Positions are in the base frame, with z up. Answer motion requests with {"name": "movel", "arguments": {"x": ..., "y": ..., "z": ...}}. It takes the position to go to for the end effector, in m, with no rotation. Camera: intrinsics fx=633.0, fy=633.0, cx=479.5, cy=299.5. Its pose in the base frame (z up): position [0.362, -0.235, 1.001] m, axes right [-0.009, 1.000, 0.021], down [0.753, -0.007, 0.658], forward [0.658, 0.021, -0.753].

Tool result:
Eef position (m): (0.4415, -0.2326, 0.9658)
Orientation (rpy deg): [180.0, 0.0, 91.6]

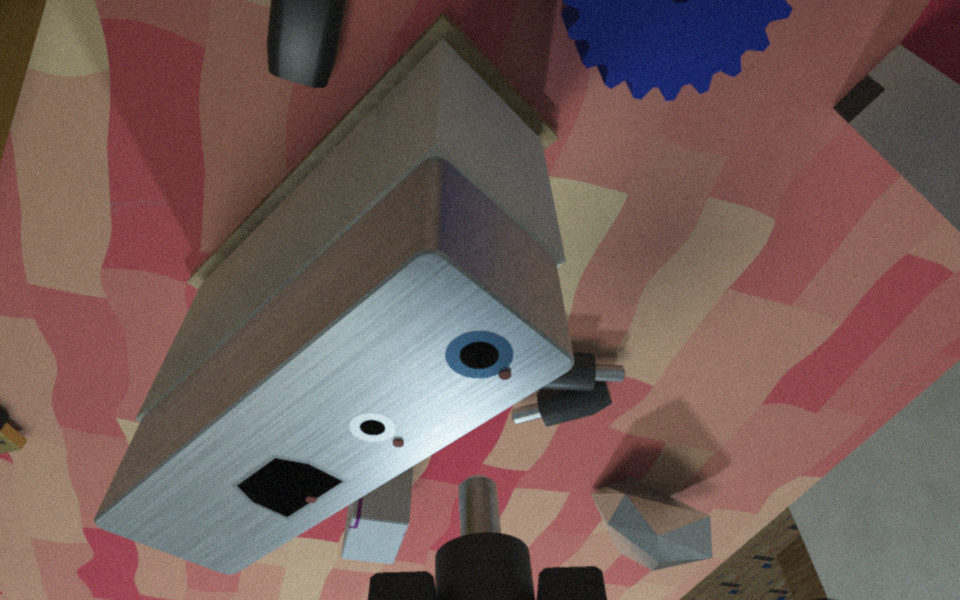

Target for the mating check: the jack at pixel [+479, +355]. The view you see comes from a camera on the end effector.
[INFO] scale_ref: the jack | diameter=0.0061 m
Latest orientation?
[180.0, 0.0, 91.6]

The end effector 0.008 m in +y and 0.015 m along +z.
{"name": "movel", "arguments": {"x": 0.4415, "y": -0.2246, "z": 0.9808}}
